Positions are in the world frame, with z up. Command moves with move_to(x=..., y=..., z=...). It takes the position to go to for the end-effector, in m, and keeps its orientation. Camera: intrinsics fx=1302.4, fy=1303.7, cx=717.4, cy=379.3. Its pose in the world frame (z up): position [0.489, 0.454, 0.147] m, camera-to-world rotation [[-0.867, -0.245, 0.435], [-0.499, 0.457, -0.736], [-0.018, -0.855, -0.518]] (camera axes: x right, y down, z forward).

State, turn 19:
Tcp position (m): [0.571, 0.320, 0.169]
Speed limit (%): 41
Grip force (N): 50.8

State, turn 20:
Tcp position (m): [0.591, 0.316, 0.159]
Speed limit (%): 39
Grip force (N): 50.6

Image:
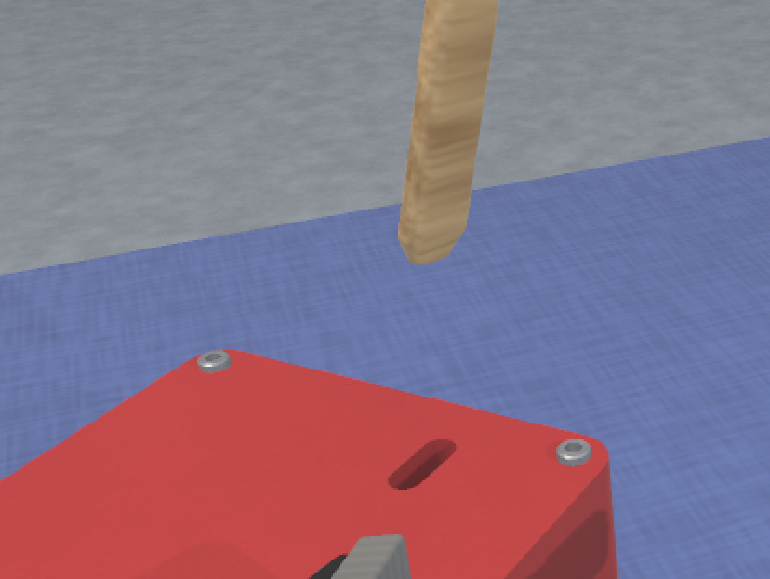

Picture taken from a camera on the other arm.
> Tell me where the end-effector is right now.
[0.591, 0.316, 0.159]
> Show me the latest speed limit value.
39%
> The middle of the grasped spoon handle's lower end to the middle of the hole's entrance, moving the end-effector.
move_to(x=0.590, y=0.324, z=0.129)
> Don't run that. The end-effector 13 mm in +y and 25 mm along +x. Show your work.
Now at [0.591, 0.316, 0.159]
Move by [0.025, 0.013, 0.000]
x: 0.591 + 0.025 = 0.616
y: 0.316 + 0.013 = 0.329
z: 0.159 + 0.000 = 0.159
=> move_to(x=0.616, y=0.329, z=0.159)
